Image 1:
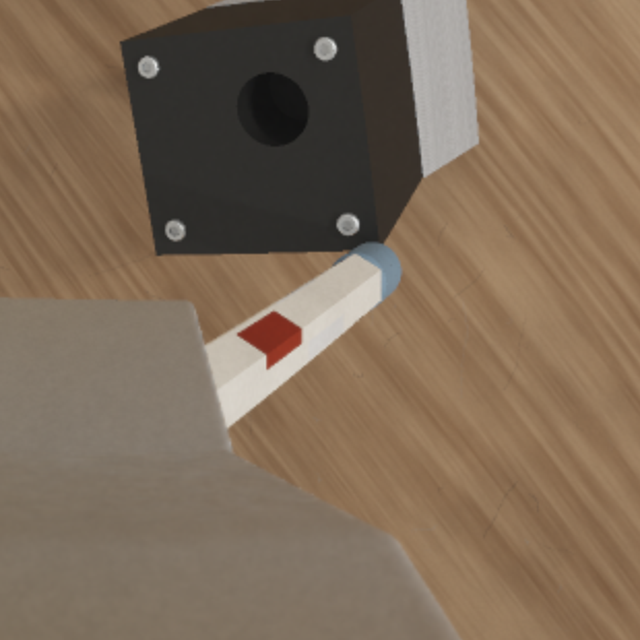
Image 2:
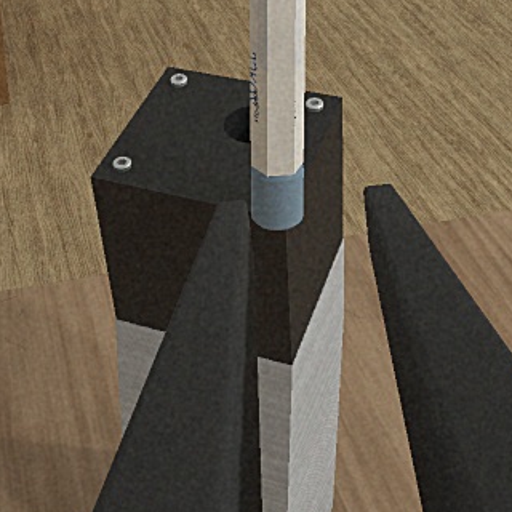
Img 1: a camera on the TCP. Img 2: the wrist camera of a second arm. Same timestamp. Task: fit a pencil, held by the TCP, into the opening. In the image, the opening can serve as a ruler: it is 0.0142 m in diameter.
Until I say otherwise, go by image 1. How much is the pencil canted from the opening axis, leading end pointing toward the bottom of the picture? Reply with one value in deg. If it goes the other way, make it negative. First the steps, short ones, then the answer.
Leading end at (374, 269)
50 mm back along its center line: (286, 334)
If it were straight, that would be at (298, 394)
The difference has a component of 53.5 px toward the top of the picture
At about 6.1 px/mm, that's 53.5 / 6.1 = 8.8 mm
Its rear end leans asin(8.8 / 50) = 10° that way, so its leading end points toward the bottom of the picture
Answer: 10
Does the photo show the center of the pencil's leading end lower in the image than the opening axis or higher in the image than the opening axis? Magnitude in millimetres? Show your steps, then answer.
Leading end at (374, 269), opening at (272, 109)
Gap along the axis ≈ 2.7 mm
Pushed straight in, it lands at (377, 264)
Its miss has a component of 138.3 px toward the bottom of the picture
Scale that way ≈ 5.08 px/mm
Offset = 138.3 / 5.08 = 27.2 mm
Answer: 27.2 mm lower
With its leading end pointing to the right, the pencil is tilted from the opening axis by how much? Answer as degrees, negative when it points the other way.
3
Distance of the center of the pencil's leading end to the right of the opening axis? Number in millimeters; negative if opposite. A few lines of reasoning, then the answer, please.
Leading end at (374, 269), opening at (272, 109)
Gap along the axis ≈ 2.7 mm
Pushed straight in, it lands at (377, 264)
Its miss has a component of 117.6 px to the right
Scale that way ≈ 5.17 px/mm
Offset = 117.6 / 5.17 = 22.7 mm
Answer: 22.7
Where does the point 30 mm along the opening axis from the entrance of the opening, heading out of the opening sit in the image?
(216, 151)
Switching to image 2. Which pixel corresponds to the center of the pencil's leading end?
(277, 218)
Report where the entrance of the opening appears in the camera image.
(253, 124)
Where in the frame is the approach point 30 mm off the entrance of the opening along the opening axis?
(246, 19)
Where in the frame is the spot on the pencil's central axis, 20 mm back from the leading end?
(277, 135)
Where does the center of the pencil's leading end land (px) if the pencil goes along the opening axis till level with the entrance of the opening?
(277, 228)
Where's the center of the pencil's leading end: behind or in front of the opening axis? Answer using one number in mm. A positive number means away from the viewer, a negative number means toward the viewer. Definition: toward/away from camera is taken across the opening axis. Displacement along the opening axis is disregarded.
-35.2
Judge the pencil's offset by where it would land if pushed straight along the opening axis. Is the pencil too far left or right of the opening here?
right
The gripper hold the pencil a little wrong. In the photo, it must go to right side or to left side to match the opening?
Left side
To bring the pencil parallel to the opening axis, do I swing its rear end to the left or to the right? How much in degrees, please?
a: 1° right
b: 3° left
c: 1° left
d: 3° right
b
